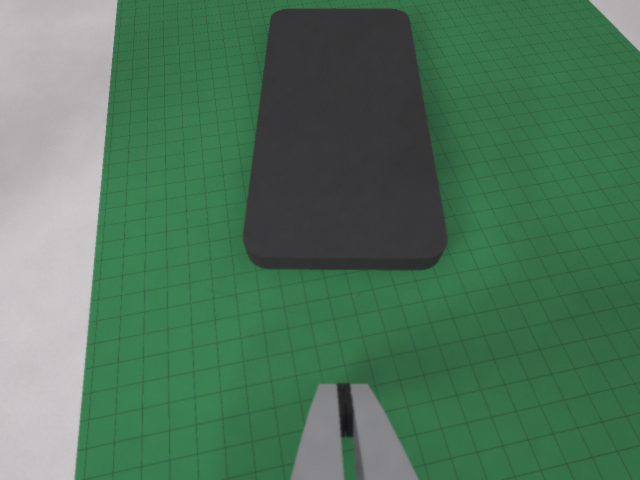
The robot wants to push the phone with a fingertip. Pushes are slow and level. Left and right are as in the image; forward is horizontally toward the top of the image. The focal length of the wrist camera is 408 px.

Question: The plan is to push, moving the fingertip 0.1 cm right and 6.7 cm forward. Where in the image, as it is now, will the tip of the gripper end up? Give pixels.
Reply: (341, 219)

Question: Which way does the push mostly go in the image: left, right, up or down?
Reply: up

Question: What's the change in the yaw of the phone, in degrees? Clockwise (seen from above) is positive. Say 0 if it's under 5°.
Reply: 0
